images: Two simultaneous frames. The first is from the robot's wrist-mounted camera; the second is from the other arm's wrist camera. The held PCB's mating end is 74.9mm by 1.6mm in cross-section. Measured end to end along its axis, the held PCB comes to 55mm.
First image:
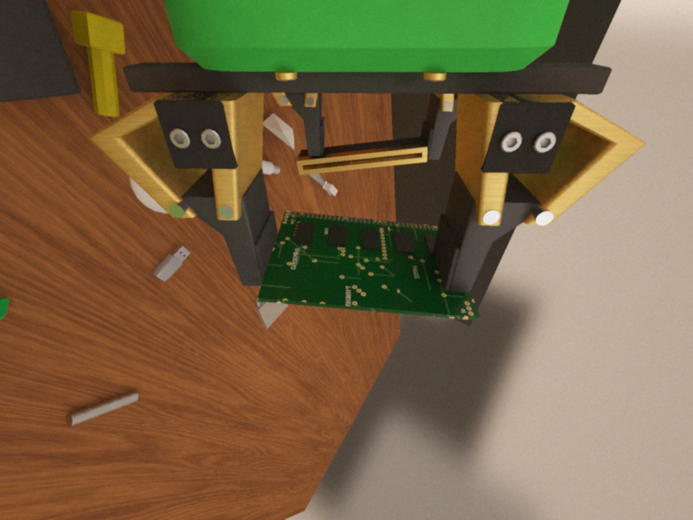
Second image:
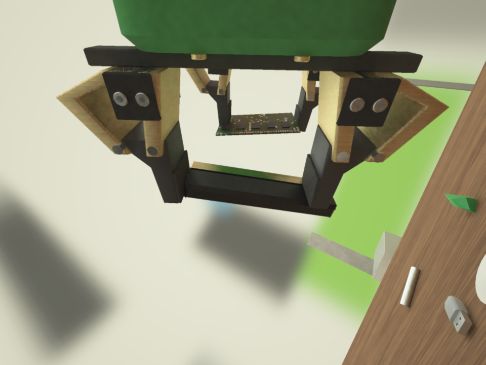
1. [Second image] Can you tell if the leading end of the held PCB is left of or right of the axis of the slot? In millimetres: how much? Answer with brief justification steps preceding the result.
Leading end at [257, 133], slot at [259, 177]
Gap along the axis ≈ 69.9 mm
Pushed straight in, it lands at [260, 180]
Its miss has a component of 0.7 px right
Scale that way ≈ 1.61 px/mm
Offset = 0.7 / 1.61 = 0.4 mm
So: Right, 0.4 mm

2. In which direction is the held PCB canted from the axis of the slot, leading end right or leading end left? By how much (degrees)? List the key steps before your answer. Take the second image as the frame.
Leading end at [257, 133]
50 mm back along its center line: [257, 116]
If it were straight, that would be at [256, 114]
The difference has a component of 0.5 px right
At about 0.94 px/mm, that's 0.5 / 0.94 = 0.5 mm
Its rear end leans asin(0.5 / 50) = 1° that way, so its leading end points left
So: Left, 1°

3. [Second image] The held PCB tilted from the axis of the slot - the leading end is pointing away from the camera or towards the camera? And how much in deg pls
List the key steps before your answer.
Leading end at [257, 133]
50 mm back along its center line: [257, 116]
If it were straight, that would be at [256, 114]
The difference has a component of 2.1 px away from the camera
At about 0.92 px/mm, that's 2.1 / 0.92 = 2.3 mm
Its rear end leans asin(2.3 / 50) = 3° that way, so its leading end points towards the camera
So: Towards, 3°

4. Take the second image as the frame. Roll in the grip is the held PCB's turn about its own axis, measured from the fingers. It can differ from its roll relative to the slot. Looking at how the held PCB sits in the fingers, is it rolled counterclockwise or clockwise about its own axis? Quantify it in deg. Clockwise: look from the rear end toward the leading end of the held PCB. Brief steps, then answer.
Across its leading end, its midline runs from [217, 135] to [298, 132]
Square in the fingers, that would run from [217, 131] to [298, 136]
So it's rolled about 6° clockwise
So: Clockwise, 6°

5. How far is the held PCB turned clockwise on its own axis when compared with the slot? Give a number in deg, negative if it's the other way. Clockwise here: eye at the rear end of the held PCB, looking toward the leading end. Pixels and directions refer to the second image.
+12

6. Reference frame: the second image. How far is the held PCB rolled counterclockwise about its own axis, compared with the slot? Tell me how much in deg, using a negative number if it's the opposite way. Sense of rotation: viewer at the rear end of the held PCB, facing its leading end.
-12
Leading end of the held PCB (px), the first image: [365, 219]
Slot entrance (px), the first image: [361, 161]
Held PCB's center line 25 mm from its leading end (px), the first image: [367, 253]
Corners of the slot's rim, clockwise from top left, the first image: [302, 165], [422, 152], [422, 157], [303, 170]
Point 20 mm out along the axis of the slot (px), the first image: [363, 173]
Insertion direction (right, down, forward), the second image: [-0.04, 0.59, -0.81]
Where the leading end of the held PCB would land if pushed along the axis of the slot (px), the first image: [360, 165]

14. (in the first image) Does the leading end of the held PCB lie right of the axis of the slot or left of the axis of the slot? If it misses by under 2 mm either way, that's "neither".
neither
